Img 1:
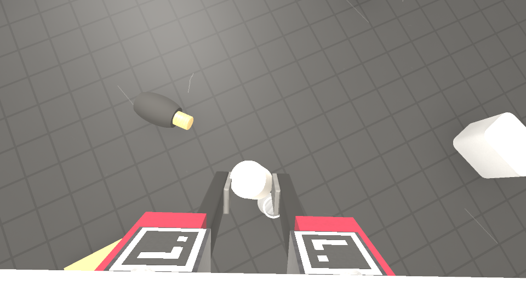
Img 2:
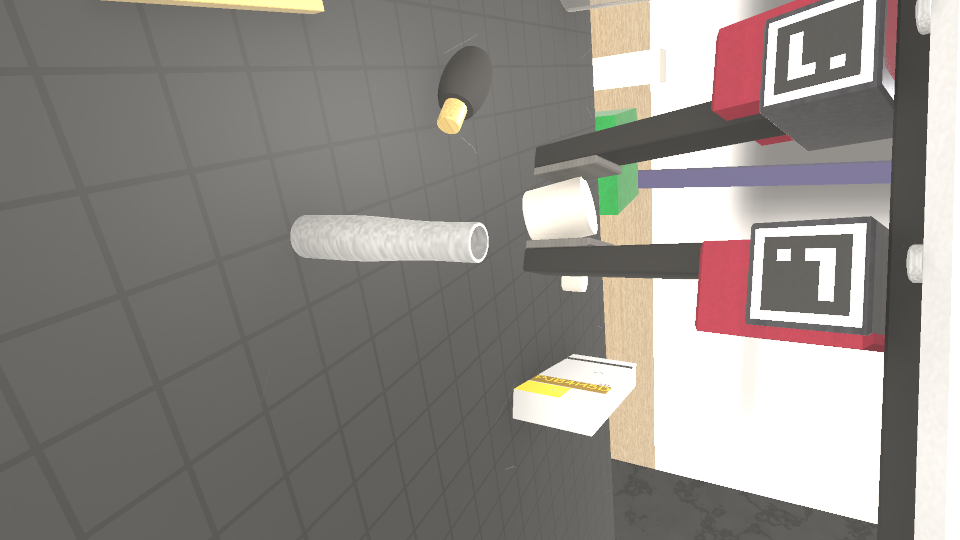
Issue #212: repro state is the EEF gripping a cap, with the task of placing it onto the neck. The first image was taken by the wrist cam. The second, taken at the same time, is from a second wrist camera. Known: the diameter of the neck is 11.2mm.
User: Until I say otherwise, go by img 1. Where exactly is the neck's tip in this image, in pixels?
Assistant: [273, 207]

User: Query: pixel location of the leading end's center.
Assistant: [257, 182]

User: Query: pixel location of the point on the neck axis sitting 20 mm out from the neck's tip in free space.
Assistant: [276, 209]

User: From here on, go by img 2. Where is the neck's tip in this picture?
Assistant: [479, 242]

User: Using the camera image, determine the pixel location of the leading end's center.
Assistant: [532, 219]

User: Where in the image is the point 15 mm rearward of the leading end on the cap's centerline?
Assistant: [583, 206]

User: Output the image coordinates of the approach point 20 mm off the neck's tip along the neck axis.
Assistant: [547, 245]

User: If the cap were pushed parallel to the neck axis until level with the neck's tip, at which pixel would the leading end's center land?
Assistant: [502, 219]

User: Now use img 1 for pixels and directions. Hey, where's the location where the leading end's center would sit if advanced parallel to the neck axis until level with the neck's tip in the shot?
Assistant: [256, 183]

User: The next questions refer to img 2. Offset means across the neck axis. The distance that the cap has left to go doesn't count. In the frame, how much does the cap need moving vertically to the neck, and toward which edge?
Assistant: 6.9 mm, toward the bottom edge

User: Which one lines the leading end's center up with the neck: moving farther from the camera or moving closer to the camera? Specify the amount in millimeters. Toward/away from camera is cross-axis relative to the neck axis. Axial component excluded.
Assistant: Closer, 13.7 mm

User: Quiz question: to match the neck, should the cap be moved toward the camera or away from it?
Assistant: Toward it

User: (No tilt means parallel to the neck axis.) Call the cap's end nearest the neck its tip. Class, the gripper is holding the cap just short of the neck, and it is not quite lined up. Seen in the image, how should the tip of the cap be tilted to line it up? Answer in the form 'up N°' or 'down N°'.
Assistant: up 14°

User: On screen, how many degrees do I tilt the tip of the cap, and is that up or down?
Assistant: 14°, up

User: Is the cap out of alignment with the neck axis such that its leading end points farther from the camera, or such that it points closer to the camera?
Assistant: Closer

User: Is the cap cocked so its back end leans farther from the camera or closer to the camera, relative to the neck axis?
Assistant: Farther

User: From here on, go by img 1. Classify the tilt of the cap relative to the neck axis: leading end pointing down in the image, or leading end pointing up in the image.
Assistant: Down

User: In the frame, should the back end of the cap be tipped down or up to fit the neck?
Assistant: down

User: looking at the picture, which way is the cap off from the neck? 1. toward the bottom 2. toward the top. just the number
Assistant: 2
